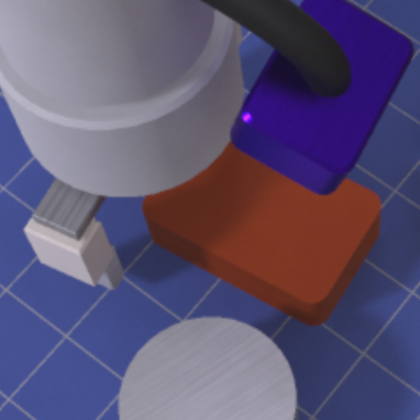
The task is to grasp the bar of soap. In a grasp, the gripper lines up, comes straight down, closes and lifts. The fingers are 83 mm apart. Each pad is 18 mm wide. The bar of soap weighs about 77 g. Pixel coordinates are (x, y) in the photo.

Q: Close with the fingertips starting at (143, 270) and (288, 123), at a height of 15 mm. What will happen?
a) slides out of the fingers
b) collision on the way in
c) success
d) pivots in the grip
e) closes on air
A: c
